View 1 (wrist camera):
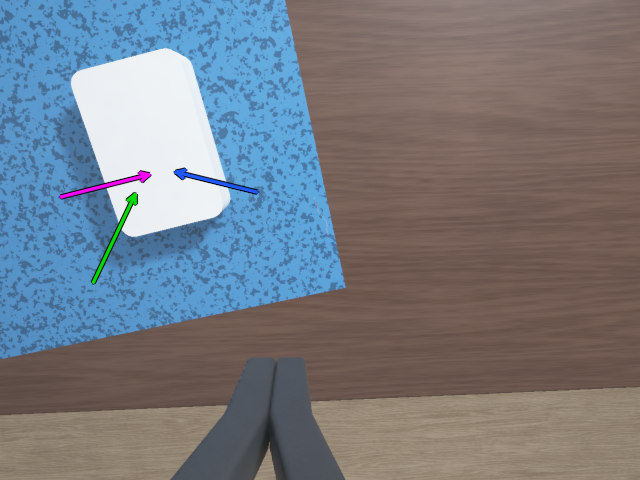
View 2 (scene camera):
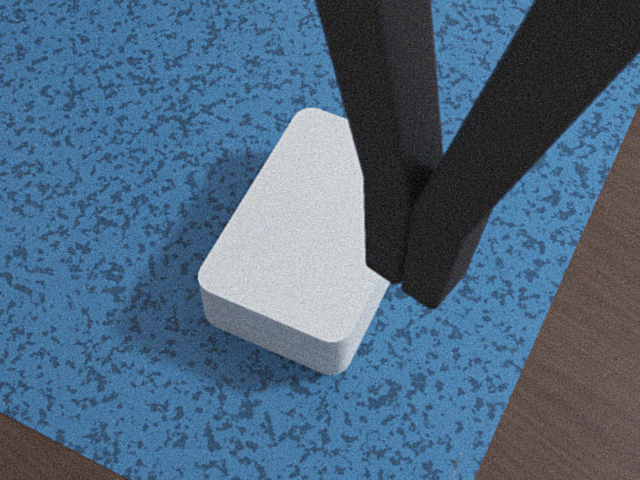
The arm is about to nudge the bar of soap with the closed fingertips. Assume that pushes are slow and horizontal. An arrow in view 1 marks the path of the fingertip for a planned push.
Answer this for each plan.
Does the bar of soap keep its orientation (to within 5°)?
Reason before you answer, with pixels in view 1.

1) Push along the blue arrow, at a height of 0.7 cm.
Center of mass: (156, 145)
Path: (256, 192) to (176, 172)
Looking along the push, its line passes 1.1 cm left of the center of mass.
Pushing on the left turns it clockwise.
Answer: No
